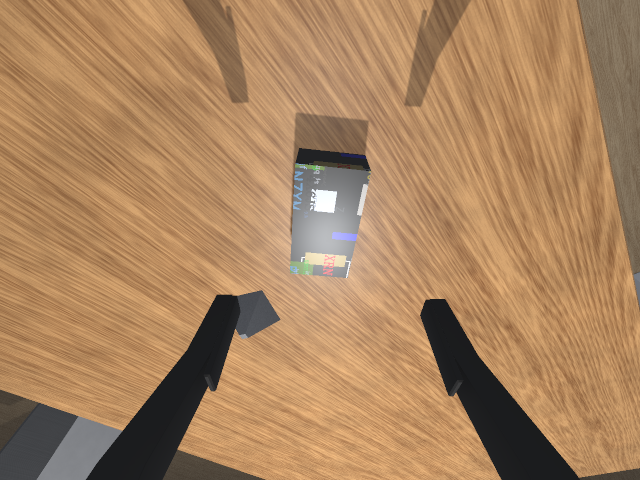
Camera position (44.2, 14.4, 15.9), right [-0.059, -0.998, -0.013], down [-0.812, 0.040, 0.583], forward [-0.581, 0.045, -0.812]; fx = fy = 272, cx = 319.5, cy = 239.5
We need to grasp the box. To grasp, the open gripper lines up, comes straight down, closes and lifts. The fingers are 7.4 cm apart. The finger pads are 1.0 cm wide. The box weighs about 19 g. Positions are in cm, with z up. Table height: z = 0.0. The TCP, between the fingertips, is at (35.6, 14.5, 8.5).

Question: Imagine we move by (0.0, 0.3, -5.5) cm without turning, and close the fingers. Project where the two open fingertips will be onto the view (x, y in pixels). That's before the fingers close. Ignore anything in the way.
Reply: (258, 228) and (389, 231)

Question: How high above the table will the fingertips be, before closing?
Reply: 3.0 cm

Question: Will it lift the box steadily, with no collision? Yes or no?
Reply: No

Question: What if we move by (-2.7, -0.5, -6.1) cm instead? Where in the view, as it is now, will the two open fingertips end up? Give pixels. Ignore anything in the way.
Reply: (280, 258) and (395, 261)
